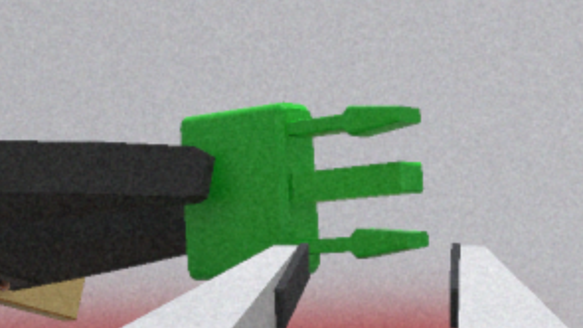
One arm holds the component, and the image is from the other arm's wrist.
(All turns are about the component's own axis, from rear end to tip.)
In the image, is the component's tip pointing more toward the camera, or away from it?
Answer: toward
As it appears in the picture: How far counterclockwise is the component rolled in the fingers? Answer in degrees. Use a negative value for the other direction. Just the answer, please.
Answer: +18
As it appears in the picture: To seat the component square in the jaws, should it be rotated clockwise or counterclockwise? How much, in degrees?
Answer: clockwise, 18 deg
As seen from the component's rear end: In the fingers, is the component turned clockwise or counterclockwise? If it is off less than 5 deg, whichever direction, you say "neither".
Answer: clockwise
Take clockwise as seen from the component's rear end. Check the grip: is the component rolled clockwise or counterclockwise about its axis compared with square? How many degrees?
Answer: clockwise, 18 deg
